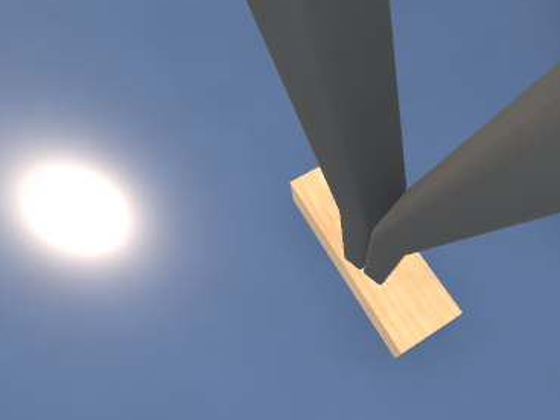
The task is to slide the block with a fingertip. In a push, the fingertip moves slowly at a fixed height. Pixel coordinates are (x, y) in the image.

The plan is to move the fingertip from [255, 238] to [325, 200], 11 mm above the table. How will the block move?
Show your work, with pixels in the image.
In the image, it goes mostly right.
The center of mass is at [369, 250].
The push's line passes above the center of mass.
Pushing right, above the center of mass, turns it clockwise.
Answer: It slides, and turns clockwise by about 20° (seen from above).
